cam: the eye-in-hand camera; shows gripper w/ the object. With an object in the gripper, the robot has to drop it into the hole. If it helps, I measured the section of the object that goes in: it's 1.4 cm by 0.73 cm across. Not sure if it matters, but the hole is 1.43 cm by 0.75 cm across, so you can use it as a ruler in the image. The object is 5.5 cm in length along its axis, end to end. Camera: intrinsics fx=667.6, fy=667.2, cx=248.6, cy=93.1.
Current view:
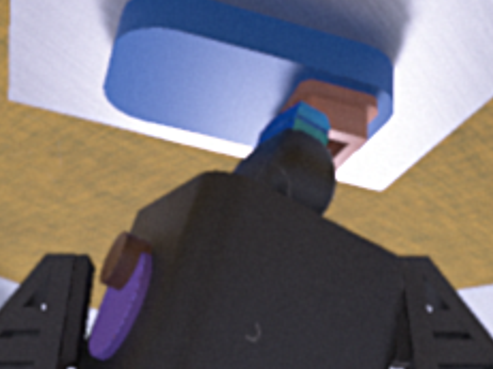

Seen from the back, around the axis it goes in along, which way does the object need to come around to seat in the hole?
Counterclockwise
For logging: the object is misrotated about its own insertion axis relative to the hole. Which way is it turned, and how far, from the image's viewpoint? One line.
clockwise 12 degrees
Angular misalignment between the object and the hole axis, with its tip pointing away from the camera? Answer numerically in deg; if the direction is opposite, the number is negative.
-1
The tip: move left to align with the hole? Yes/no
No
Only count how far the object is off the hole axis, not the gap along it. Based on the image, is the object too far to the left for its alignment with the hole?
Yes
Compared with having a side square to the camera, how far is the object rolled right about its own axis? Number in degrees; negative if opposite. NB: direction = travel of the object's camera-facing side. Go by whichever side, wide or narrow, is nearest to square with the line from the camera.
25
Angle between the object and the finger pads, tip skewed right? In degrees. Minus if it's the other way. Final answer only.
16
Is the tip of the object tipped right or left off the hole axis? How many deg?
Right, 10 degrees
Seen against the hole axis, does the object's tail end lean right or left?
Left
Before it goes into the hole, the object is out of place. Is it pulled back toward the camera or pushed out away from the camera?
Pulled back
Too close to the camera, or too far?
Too close.
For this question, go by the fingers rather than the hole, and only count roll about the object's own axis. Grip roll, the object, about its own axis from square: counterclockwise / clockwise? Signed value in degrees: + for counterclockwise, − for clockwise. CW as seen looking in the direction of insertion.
-29
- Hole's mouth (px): (319, 153)
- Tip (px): (297, 117)
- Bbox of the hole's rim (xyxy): [290, 134, 350, 171]
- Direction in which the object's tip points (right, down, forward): [0.27, -0.81, 0.51]
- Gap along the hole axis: 1.1 mm
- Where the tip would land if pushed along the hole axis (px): (298, 112)
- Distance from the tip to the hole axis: 16.6 mm
